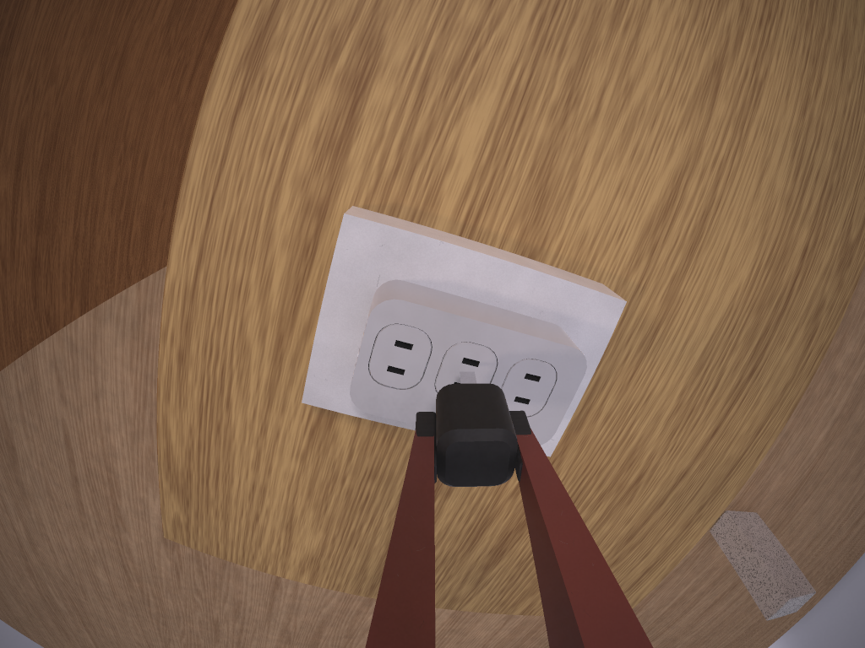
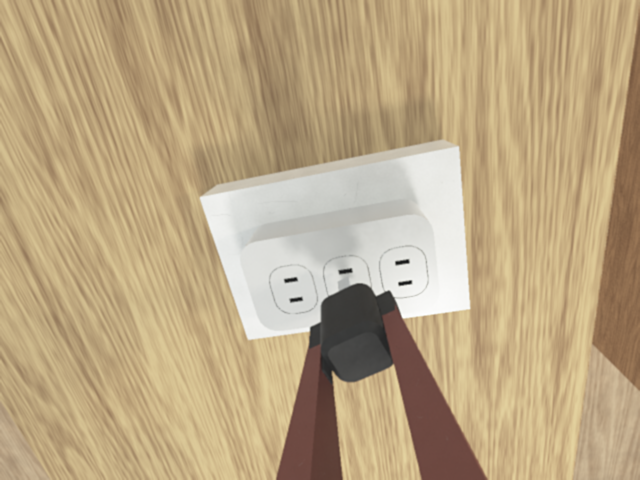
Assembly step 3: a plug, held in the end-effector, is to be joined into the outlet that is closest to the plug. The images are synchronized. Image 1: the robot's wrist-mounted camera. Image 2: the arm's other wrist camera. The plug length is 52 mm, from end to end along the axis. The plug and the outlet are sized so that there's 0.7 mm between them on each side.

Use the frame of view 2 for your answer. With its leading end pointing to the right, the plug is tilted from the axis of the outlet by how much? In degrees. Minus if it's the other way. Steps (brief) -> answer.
Leading end at [349, 289]
50 mm back along its center line: [359, 353]
If it were straight, that would be at [351, 354]
The difference has a component of 7.3 px to the right
At about 2.6 px/mm, that's 7.3 / 2.6 = 2.8 mm
Its back end leans asin(2.8 / 50) = 3° that way, so its leading end points to the left
So: -3
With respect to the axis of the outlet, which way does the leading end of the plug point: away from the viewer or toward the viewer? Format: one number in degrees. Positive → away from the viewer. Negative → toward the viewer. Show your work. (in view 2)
If it were straight, the plug would be seen about 30° from end-on
It's seen about 30° from end-on
Its back end leans 30 - 30 = 0°
So: 0
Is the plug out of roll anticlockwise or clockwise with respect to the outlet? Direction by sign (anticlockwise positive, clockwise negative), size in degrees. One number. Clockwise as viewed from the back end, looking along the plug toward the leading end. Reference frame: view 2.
17
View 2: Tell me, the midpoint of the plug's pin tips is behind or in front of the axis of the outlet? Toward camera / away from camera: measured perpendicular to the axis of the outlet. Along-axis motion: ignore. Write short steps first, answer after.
View 2: leading end at [349, 289], outlet at [347, 281]
View 1: leading end at [466, 386], outlet at [466, 374]
Let g be the gap along the axis, d the offset away from view 2's camera, and s the offset to the right in view 2
s ≈ 0.8 mm
In view 2 it looks 3.9 mm out along the axis: 0.49 g + 0.87 d = 3.9
In view 1 it looks 4.8 mm out along the axis: 0.49 g - 0.66 d - 0.56 s = 4.8
Solving: g = 9.5 mm, d = -0.9 mm
So: in front
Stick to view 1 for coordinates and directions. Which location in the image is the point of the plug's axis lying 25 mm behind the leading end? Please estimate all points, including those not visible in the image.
[471, 418]
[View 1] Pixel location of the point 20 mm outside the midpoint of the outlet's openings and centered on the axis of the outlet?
[472, 398]
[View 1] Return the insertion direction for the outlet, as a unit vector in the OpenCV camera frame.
[-0.05, -0.37, 0.93]
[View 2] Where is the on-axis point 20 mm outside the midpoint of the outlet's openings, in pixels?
[348, 301]
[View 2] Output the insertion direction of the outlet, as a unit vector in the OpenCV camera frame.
[0.06, -0.37, 0.93]
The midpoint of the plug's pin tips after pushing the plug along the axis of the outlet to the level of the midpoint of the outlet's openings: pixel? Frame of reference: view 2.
[348, 280]
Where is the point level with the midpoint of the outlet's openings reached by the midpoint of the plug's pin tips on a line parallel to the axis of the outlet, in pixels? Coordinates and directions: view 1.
[463, 375]
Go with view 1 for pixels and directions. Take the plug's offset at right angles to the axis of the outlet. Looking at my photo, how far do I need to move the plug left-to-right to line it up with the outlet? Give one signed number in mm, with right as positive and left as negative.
+1.1 mm
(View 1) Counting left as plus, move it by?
-1.1 mm
